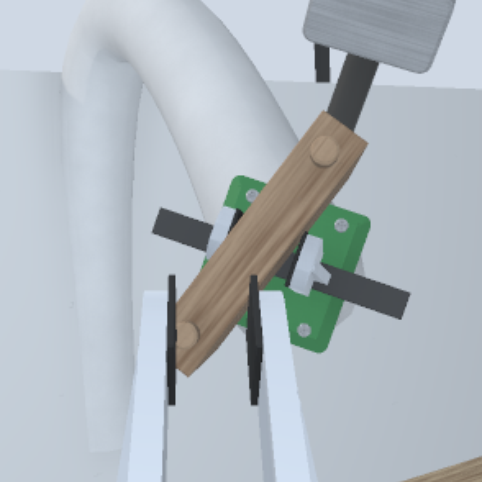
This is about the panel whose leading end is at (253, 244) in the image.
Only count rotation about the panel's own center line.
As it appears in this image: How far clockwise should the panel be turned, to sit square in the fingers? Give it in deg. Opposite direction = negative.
-18
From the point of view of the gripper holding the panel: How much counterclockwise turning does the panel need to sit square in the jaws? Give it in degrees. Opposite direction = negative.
-18
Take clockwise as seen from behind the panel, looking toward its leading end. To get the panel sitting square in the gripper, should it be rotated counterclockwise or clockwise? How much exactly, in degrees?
18° clockwise
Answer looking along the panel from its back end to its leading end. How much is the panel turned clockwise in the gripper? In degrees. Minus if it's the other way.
-18
